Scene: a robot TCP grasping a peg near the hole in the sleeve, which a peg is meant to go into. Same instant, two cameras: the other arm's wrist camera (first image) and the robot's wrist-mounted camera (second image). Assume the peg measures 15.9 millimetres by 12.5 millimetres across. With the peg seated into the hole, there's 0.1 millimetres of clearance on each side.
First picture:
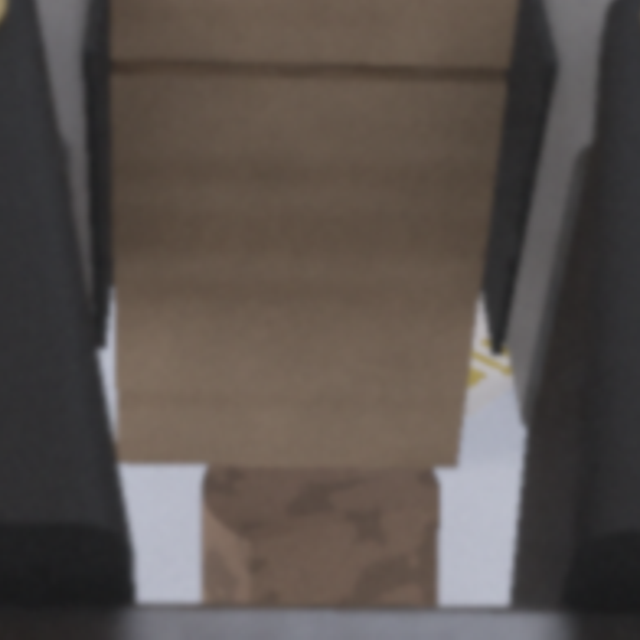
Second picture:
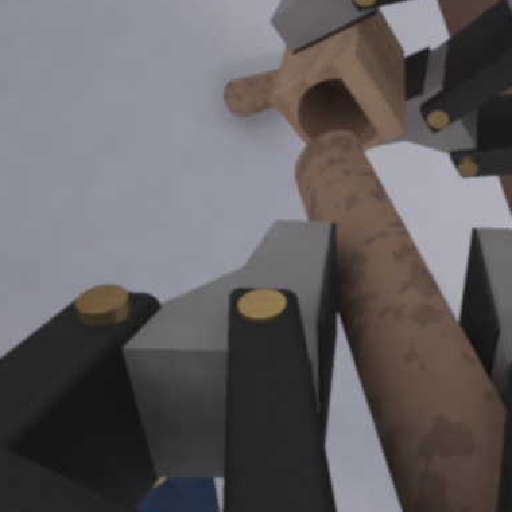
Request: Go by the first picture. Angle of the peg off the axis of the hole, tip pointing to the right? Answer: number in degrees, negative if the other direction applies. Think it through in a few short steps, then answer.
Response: Tip at (320, 483)
10 mm back along its center line: (319, 622)
If it were straight, that would be at (313, 586)
The difference has a component of 7.5 px to the right
At about 14.61 px/mm, that's 7.5 / 14.61 = 0.5 mm
Its back end leans asin(0.5 / 10) = 3° that way, so its tip points to the left
So: -3
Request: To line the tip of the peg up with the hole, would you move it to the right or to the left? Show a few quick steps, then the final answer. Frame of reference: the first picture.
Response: Tip at (320, 483), hole at (284, 341)
Gap along the axis ≈ 13.5 mm
Pushed straight in, it lands at (331, 329)
Its miss has a component of 46.7 px to the right
Scale that way ≈ 16.07 px/mm
Offset = 46.7 / 16.07 = 2.9 mm
So: left
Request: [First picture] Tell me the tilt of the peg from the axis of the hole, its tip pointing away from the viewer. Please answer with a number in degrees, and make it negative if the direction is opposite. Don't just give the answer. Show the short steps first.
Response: Tip at (320, 483)
10 mm back along its center line: (319, 622)
If it were straight, that would be at (313, 586)
The difference has a component of 40.2 px toward the viewer
At about 13.06 px/mm, that's 40.2 / 13.06 = 3.1 mm
Its back end leans asin(3.1 / 10) = 18° that way, so its tip points away from the viewer
So: 18
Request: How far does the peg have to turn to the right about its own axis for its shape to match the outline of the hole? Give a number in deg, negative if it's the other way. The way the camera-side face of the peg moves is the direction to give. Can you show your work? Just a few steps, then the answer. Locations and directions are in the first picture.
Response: Across its tip, its midline runs from (206, 506) to (428, 462)
Matched to the hole, that would run from (201, 484) to (439, 482)
So it's rolled about 18° to the right
So: -18
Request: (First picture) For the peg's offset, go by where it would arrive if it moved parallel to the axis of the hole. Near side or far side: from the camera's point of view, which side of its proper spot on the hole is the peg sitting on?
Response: Far side
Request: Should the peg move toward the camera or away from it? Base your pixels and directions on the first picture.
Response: toward
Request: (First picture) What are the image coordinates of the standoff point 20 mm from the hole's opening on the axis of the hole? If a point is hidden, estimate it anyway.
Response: (272, 565)
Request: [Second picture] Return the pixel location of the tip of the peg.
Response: (338, 170)
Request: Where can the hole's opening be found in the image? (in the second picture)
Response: (339, 116)
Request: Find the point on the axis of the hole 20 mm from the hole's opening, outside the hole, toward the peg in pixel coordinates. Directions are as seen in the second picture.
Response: (331, 179)
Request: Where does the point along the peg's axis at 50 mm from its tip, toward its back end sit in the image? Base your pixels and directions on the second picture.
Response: (428, 370)
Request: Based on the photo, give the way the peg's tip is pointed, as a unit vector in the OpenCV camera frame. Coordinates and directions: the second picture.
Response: [-0.30, -0.56, 0.77]
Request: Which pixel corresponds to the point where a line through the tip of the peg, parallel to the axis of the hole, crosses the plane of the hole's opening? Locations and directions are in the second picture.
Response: (343, 130)
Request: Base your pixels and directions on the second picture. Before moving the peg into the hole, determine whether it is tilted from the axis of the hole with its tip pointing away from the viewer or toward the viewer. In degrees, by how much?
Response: away, 10°
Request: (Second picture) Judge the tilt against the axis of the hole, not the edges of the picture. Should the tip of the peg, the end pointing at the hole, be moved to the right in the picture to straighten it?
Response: Yes
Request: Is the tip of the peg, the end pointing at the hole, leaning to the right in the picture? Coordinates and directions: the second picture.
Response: No
